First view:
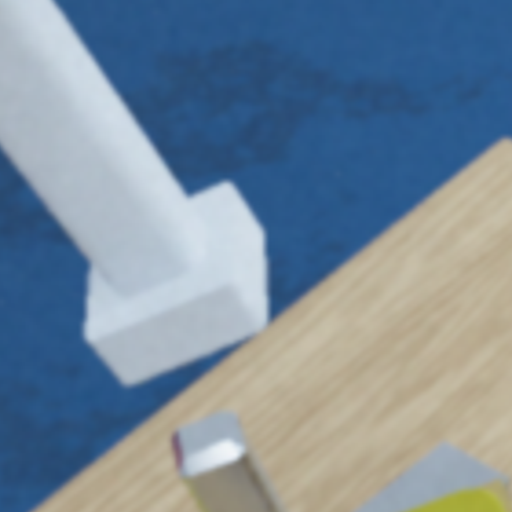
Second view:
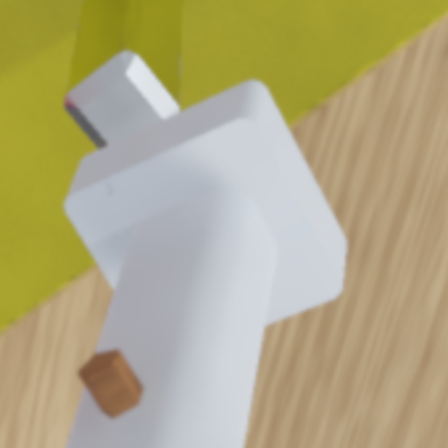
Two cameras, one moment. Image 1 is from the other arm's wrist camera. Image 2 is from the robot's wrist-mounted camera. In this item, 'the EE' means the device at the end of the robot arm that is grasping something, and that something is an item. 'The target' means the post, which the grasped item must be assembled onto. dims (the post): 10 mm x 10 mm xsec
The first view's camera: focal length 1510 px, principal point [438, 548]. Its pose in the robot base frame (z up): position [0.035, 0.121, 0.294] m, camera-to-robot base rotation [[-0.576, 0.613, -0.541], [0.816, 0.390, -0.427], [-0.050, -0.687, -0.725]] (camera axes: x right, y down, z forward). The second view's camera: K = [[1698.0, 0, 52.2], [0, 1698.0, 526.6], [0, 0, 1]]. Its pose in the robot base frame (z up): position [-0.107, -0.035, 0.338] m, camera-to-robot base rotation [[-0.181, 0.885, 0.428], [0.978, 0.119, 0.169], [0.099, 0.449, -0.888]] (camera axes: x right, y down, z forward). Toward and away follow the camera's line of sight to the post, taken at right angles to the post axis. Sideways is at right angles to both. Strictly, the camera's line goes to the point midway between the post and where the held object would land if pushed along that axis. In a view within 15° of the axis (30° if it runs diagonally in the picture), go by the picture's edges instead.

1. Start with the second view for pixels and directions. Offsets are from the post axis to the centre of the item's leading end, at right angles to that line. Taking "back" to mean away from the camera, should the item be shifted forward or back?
back
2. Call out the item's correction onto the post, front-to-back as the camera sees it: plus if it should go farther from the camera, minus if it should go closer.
+0.9 mm
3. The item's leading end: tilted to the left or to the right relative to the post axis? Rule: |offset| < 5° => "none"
right
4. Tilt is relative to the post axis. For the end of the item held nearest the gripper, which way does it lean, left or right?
left
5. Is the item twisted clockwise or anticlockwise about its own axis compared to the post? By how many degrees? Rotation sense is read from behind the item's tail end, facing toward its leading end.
9° clockwise
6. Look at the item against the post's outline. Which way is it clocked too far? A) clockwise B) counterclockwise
A
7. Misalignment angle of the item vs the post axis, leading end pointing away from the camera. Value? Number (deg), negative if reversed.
-4
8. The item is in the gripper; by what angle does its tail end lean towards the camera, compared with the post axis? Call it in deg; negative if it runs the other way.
-4
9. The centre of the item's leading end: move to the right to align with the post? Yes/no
no
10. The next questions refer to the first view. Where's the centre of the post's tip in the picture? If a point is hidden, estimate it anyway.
[202, 434]
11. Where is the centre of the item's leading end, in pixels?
[195, 307]
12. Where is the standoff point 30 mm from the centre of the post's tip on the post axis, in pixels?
[110, 271]
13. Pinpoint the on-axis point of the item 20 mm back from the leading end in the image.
[107, 186]
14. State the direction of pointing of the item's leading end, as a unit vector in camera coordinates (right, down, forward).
[0.39, 0.58, 0.71]
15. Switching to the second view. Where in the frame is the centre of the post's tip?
[121, 114]
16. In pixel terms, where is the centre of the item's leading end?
[213, 204]
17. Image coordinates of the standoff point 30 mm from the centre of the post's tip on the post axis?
[107, 233]
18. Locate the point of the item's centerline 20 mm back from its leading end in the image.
[187, 313]
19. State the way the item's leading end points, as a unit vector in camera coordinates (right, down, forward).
[0.19, -0.62, 0.76]
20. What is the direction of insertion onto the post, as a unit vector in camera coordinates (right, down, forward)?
[0.07, -0.57, 0.82]
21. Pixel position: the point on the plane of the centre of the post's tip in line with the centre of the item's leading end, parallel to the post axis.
[212, 110]
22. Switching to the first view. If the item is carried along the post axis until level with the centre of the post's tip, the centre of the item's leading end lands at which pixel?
[264, 439]
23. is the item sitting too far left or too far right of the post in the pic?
too far right
